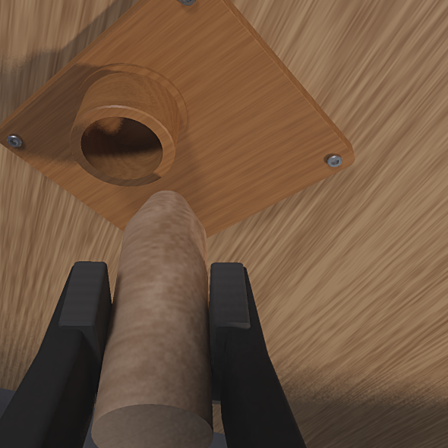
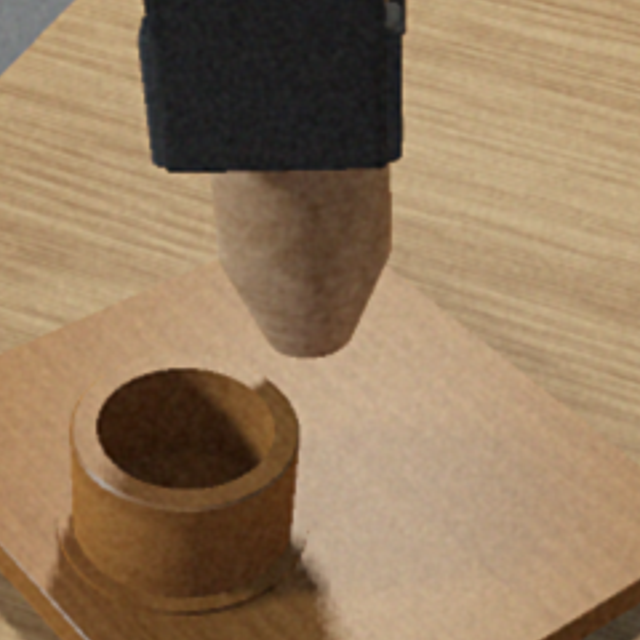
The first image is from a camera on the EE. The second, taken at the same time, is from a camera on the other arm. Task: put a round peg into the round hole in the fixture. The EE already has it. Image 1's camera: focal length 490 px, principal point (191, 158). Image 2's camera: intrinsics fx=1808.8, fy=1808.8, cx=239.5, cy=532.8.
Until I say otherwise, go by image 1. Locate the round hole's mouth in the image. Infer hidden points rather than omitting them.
(121, 149)
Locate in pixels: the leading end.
(167, 206)
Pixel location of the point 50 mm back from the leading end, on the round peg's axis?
(156, 378)
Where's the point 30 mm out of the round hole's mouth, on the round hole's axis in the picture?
(98, 239)
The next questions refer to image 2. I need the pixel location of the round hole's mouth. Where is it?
(185, 426)
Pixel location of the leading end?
(309, 332)
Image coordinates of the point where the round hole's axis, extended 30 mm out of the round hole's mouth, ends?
(190, 226)
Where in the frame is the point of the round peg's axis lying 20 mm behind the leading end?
(301, 192)
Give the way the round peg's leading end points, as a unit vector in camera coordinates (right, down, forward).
[0.07, 0.74, 0.67]
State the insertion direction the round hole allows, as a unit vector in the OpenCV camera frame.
[-0.04, 0.69, 0.72]
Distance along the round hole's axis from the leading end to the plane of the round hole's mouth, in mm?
6.2 mm
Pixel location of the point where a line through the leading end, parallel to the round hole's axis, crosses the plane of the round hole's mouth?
(306, 370)
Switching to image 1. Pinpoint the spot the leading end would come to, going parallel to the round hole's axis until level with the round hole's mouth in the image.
(169, 189)
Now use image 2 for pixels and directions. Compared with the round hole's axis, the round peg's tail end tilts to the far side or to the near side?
far side
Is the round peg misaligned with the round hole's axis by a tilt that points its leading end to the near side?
yes
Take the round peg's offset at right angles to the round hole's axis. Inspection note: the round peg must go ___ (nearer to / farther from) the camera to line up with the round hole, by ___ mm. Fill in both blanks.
Nearer to, 11.7 mm
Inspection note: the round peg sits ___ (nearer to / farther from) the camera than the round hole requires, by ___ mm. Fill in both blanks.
Farther from, 11.7 mm
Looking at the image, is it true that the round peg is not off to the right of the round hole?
No
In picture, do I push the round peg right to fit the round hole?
No
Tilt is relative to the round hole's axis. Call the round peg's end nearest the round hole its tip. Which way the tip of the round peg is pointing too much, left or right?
It points too much to the right.
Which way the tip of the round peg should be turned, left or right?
It should be turned to the left.
